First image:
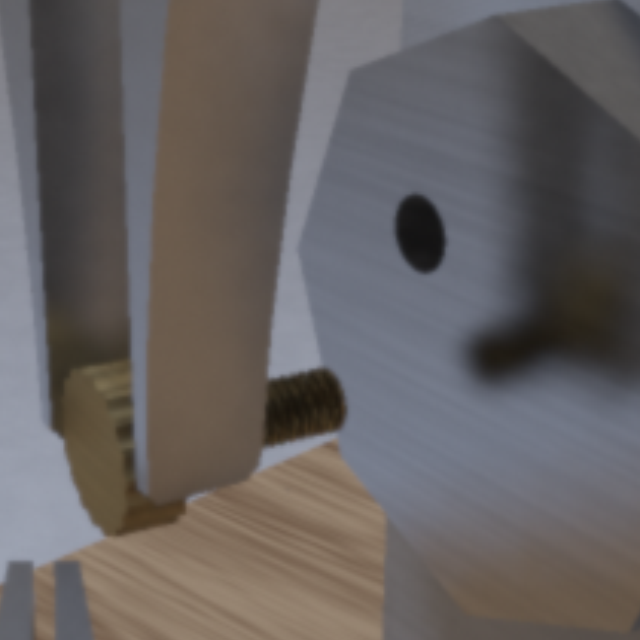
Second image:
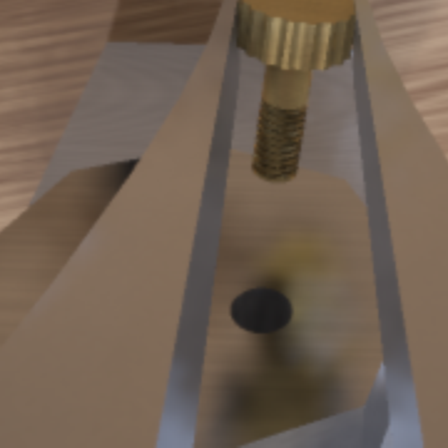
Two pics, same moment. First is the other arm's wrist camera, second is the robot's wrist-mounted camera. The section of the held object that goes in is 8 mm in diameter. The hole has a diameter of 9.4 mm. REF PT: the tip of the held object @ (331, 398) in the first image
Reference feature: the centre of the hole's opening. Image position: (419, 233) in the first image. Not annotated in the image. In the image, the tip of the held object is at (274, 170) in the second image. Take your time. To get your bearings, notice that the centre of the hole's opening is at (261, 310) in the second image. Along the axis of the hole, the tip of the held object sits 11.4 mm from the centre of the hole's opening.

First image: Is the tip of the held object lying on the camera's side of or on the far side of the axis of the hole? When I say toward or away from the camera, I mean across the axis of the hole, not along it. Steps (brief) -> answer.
The first image: tip at (331, 398), hole at (419, 233)
The second image: tip at (274, 170), hole at (261, 310)
Let g be the gap along the axis, d the offset away from the first image's camera, and s the offset downward in the first image
s ≈ 16.4 mm
In the first image it looks 13.8 mm out along the axis: 0.8 g + 0.6 d - 0.03 s = 13.8
In the second image it looks 1.3 mm across the axis (right is positive): 0.91 d - 0.41 s = 1.3
Solving: g = 11.3 mm, d = 8.8 mm
=> Far side
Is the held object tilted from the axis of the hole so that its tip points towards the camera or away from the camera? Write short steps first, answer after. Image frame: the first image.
If it were straight, the held object would be seen about 57° from end-on
It's seen about 63° from end-on
Its back end leans 63 - 57 = 6° away from the camera, so its tip points towards the camera
=> Towards
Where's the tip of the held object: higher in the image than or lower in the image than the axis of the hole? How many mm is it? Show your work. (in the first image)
Tip at (331, 398), hole at (419, 233)
Gap along the axis ≈ 11.4 mm
Pushed straight in, it lands at (409, 379)
Its miss has a component of 139.7 px down in the image
Scale that way ≈ 8.51 px/mm
Offset = 139.7 / 8.51 = 16.4 mm
=> 16.4 mm lower
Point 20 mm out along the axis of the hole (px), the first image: (275, 263)
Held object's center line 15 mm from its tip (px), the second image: (286, 87)
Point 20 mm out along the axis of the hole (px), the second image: (265, 191)
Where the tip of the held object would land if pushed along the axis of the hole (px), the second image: (272, 230)
